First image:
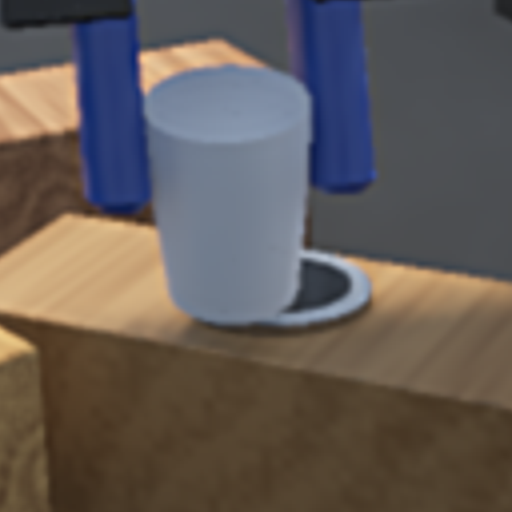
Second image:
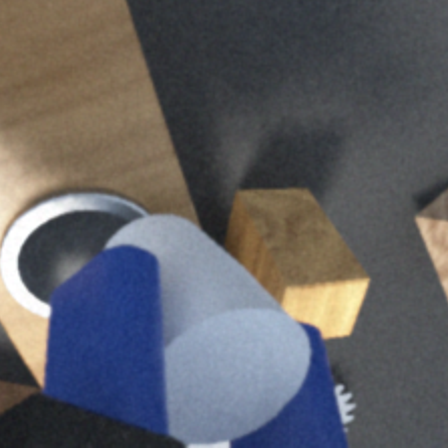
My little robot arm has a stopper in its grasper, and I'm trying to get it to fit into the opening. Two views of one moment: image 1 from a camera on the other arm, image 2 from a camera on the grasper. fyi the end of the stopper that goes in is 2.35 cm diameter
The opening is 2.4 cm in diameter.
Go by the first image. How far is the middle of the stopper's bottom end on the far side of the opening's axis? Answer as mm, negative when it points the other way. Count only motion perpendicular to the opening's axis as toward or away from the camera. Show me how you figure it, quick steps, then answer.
The first image: leading end at [231, 287], opening at [277, 284]
The second image: leading end at [154, 265], opening at [83, 263]
Let g be the gap along the axis, d the offset away from the first image's camera, and s the offset to the right in the first image
s ≈ -7.1 mm
In the first image it looks -0.4 mm out along the axis: 0.92 g + 0.39 d = -0.4
In the second image it looks 11.9 mm across the axis (right is positive): -0.78 d - 0.62 s = 11.9
Solving: g = 3.6 mm, d = -9.6 mm
Answer: -9.6
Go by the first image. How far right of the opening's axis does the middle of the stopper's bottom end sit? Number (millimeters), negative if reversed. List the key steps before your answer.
Leading end at [231, 287], opening at [277, 284]
Gap along the axis ≈ 3.8 mm
Pushed straight in, it lands at [232, 309]
Its miss has a component of 45.3 px left
Scale that way ≈ 6.38 px/mm
Offset = 45.3 / 6.38 = 7.1 mm
Answer: -7.1
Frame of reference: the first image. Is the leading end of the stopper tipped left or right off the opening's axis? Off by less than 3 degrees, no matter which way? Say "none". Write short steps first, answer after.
Leading end at [231, 287]
30 mm back along its center line: [226, 119]
If it were straight, that would be at [223, 105]
The difference has a component of 2.2 px right
At about 6.7 px/mm, that's 2.2 / 6.7 = 0.3 mm
Its tail end leans asin(0.3 / 30) = 1° that way, so its leading end points left
Answer: none
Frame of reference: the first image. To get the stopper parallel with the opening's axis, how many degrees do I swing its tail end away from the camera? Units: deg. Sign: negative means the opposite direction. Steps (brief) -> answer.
If it were straight, the stopper would be seen about 67° from end-on
It's seen about 56° from end-on
Its tail end leans 67 - 56 = 11° closer to the camera, so its leading end points farther from the camera
Answer: 11
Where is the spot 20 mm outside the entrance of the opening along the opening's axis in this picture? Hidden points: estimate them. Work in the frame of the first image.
[272, 167]
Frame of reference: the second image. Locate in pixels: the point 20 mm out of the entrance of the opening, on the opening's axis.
[98, 343]
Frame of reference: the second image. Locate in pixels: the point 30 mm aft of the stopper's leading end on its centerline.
[220, 368]
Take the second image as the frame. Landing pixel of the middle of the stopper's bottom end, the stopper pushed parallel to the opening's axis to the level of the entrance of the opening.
[150, 251]
